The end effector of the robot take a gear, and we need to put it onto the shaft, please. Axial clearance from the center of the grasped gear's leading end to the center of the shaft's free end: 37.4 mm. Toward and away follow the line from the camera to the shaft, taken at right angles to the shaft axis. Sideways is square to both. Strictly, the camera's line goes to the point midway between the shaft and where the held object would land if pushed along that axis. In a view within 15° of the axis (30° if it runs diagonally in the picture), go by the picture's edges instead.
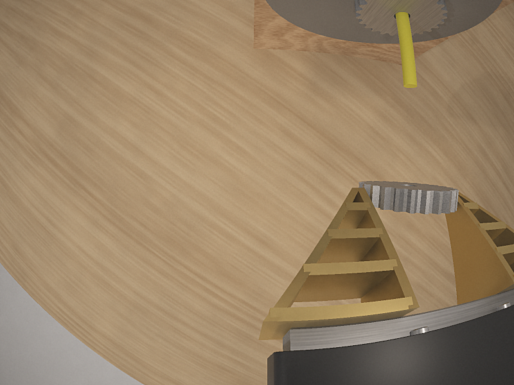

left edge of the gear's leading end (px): (364, 182)
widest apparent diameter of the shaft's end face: 14 px
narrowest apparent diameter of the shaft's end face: 4 px
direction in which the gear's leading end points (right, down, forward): [0.02, -0.99, -0.12]
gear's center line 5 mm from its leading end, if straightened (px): (407, 198)
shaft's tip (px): (410, 86)

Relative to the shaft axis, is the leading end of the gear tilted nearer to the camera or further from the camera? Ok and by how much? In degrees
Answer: 0.3° nearer

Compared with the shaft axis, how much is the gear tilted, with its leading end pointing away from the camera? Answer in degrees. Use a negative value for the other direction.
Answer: -0.3

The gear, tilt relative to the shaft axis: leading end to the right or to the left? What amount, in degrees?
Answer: 0.3° right
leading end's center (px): (408, 185)
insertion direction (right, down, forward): [0.02, -0.99, -0.11]
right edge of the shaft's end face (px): (417, 86)
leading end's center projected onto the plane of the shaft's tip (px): (408, 85)
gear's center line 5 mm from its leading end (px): (407, 198)
